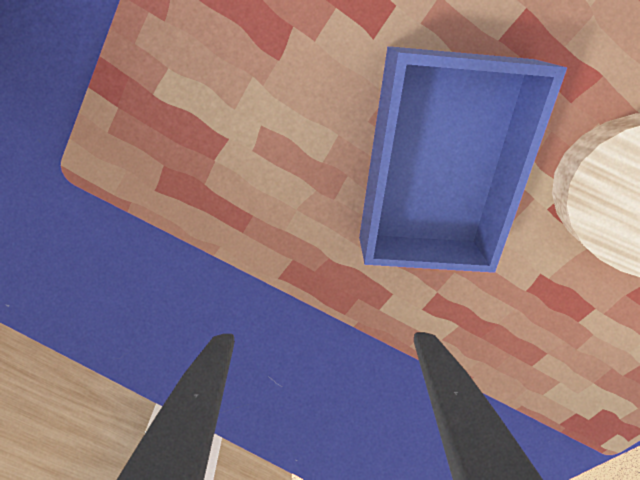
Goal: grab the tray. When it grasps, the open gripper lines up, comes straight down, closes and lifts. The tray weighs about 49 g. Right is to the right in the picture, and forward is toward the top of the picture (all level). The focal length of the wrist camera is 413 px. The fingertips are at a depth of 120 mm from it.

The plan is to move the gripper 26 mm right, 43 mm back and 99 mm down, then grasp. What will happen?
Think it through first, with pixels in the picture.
Open fingertips: (319, 270) and (414, 269)
Their height above the table: 20 mm
Way in: clear.
Between the pads: nothing. They close 5 mm to the side of it.
Answer: The fingers miss it, and close on air.

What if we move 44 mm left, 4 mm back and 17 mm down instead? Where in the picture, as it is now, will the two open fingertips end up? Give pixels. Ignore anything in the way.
(110, 313) and (269, 312)

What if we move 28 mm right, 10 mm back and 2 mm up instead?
(332, 368) and (505, 367)
